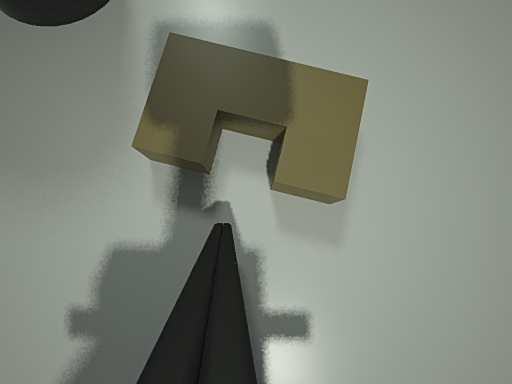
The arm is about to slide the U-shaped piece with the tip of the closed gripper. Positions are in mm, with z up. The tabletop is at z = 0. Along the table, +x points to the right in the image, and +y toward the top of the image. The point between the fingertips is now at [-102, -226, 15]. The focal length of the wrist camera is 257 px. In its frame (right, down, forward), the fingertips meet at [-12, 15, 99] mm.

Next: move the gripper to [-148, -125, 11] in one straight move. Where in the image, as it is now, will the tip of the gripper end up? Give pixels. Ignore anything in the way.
[126, 8]

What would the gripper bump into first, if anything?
The U-shaped piece
